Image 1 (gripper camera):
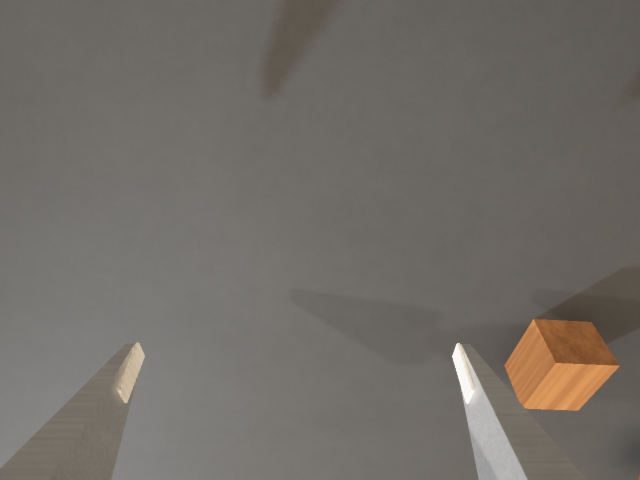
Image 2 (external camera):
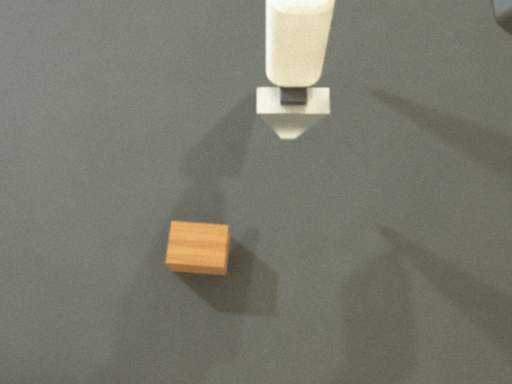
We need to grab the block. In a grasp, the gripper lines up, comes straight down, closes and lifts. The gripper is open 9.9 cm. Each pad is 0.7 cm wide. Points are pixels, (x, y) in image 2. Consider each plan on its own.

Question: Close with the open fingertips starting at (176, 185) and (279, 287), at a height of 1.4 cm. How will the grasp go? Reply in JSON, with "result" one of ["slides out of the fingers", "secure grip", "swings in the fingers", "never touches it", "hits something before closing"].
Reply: {"result": "slides out of the fingers"}

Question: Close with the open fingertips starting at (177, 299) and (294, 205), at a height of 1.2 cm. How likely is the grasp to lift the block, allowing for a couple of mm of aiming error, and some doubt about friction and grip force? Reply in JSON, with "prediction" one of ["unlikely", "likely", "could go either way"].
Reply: {"prediction": "unlikely"}

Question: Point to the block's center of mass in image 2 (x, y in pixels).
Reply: (199, 248)
